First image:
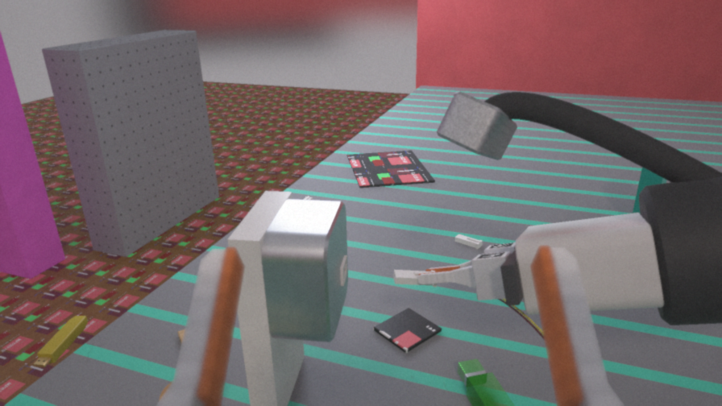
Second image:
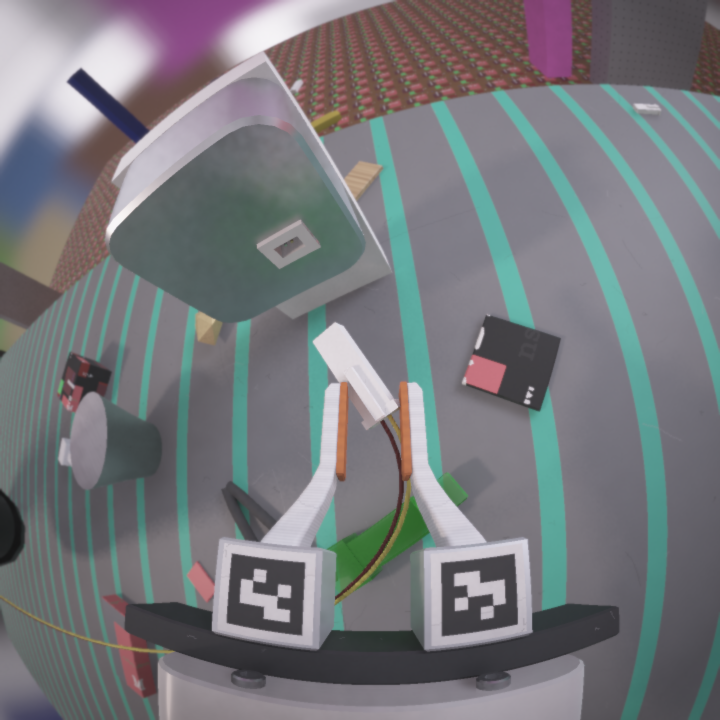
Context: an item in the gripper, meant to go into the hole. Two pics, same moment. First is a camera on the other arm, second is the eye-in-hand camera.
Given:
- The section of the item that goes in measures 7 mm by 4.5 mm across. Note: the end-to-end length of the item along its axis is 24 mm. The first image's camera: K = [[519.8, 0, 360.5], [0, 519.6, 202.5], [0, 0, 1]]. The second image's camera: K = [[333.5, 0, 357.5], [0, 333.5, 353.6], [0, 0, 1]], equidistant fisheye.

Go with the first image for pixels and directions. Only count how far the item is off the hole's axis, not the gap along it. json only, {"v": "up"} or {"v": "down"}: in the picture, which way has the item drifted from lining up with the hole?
{"v": "down"}
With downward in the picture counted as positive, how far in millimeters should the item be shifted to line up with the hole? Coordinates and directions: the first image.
-1.9 mm
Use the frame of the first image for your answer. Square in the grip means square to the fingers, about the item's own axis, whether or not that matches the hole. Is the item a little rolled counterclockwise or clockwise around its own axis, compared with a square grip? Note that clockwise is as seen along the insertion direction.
counterclockwise
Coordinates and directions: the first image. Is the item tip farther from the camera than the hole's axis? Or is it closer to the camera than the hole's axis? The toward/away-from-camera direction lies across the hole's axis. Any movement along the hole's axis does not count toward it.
farther
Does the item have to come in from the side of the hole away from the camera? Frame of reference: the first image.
Yes
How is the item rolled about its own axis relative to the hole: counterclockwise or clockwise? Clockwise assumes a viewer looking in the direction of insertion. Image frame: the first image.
counterclockwise
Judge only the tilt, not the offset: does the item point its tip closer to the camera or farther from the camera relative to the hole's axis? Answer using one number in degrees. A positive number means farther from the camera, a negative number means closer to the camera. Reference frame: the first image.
-17.6
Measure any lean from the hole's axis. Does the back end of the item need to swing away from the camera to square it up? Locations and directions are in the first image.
No
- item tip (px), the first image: (394, 276)
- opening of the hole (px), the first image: (345, 270)
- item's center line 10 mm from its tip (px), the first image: (411, 277)
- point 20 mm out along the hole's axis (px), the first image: (381, 272)
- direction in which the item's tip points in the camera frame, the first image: [-0.98, -0.07, -0.17]
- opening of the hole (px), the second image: (289, 247)
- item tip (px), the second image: (327, 333)
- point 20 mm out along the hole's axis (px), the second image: (303, 307)
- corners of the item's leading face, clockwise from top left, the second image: (312, 340), (334, 321), (342, 325), (321, 343)
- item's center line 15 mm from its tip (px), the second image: (363, 385)
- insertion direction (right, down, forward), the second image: [-0.27, -0.88, 0.40]
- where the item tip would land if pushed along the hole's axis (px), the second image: (306, 250)
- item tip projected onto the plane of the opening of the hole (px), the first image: (346, 273)
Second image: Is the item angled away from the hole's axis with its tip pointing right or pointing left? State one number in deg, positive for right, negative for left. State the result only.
-17.3
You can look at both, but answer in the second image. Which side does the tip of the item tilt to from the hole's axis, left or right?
left
